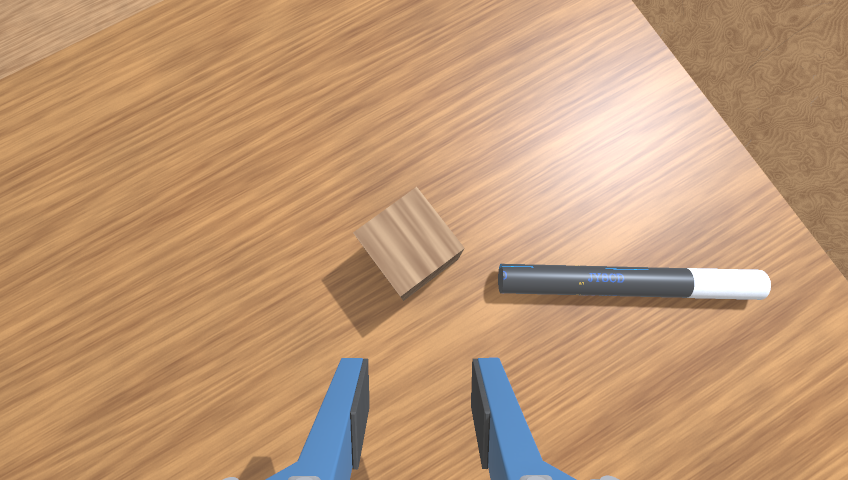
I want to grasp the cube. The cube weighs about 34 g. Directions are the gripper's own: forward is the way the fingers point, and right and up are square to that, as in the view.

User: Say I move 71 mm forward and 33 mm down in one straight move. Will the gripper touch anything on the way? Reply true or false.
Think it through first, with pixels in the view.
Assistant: Path of the gripper's tip: [420, 382] to [420, 363]
Height above the table: 94 mm to 15 mm
Nothing is in the way.
Answer: false

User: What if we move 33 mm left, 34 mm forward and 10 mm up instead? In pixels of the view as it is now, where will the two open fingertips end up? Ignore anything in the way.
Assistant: [295, 313] and [381, 313]

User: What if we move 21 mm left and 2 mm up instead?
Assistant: [303, 377] and [406, 377]

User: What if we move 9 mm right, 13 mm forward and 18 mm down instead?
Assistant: [399, 405] and [490, 404]

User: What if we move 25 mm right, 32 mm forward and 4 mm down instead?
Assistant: [439, 347] and [523, 347]

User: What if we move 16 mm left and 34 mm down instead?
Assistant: [326, 469] and [423, 469]

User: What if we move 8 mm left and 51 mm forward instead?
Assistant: [363, 318] and [440, 318]

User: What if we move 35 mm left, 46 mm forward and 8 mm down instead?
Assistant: [301, 339] and [379, 339]

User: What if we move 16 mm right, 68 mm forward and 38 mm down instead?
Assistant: [418, 375] and [486, 375]
